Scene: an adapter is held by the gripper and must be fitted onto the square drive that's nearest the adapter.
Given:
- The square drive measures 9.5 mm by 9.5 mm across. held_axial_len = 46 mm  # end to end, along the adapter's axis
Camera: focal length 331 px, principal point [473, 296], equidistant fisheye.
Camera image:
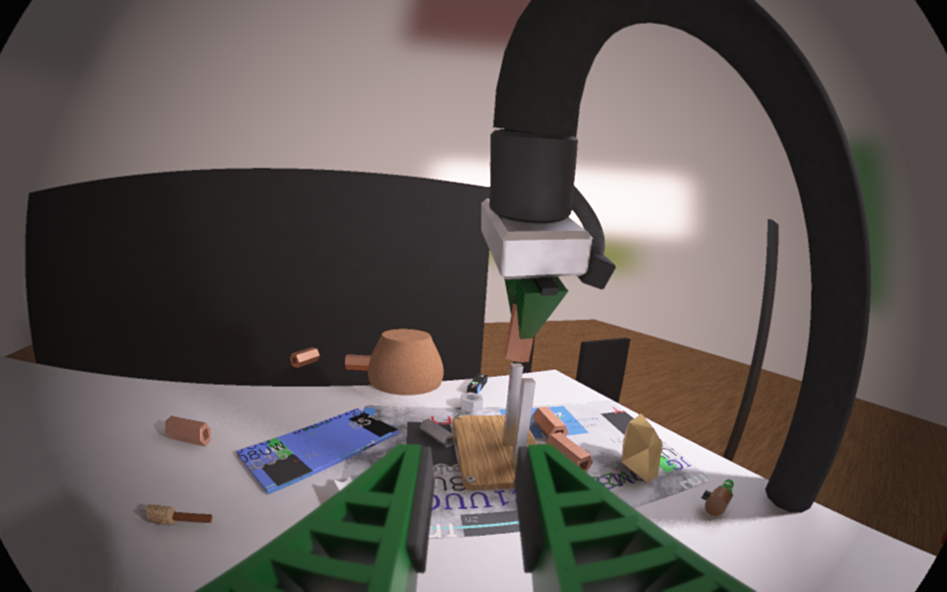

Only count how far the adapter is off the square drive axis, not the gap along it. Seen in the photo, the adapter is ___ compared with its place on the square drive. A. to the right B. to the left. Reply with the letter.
B
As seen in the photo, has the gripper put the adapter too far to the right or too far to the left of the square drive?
It has put it too far to the left.
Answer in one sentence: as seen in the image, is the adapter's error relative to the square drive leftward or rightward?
Its error is leftward.
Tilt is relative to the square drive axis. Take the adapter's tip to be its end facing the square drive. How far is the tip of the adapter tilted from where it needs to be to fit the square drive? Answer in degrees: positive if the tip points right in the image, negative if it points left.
-6°
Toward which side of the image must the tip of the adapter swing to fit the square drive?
Right
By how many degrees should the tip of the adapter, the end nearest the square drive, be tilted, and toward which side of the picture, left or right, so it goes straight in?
6° to the right
